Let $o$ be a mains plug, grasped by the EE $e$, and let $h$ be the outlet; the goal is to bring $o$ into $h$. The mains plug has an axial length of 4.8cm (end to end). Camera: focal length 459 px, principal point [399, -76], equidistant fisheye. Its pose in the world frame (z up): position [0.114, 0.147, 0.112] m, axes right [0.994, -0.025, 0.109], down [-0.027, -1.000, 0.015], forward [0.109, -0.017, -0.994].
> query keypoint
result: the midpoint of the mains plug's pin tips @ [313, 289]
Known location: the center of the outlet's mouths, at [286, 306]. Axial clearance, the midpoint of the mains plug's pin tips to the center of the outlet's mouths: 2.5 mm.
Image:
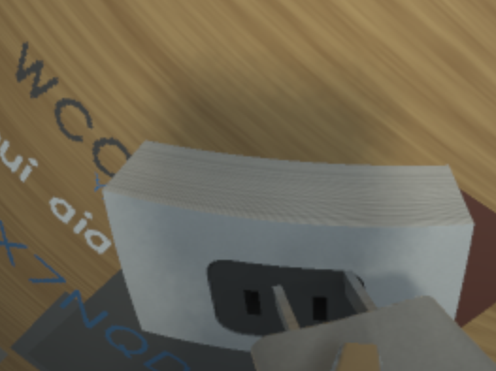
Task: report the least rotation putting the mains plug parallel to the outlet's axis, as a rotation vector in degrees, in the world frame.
[1, -20, 0]
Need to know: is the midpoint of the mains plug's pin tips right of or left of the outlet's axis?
right
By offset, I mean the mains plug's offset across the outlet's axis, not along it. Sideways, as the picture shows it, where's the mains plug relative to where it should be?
Too far right
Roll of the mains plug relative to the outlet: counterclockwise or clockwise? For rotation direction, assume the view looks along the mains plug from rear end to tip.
counterclockwise
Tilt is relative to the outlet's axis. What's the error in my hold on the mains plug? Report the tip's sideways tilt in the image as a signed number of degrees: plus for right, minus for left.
-20°
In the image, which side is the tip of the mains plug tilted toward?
Left
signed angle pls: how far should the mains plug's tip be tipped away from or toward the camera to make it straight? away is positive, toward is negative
-5°
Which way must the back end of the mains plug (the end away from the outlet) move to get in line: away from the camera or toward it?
Away from the camera
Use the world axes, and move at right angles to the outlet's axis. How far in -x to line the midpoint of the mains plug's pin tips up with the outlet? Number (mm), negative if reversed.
6.3
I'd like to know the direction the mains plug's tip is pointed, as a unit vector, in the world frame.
[-0.35, -0.01, -0.94]
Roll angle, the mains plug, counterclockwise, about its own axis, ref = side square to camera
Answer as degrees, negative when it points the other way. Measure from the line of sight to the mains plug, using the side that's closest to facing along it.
-13
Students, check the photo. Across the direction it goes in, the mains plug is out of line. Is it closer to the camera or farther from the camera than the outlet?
Closer
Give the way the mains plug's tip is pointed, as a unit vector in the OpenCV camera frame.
[-0.45, 0.01, 0.89]
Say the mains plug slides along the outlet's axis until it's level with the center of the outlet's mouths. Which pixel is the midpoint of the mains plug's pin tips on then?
[314, 279]
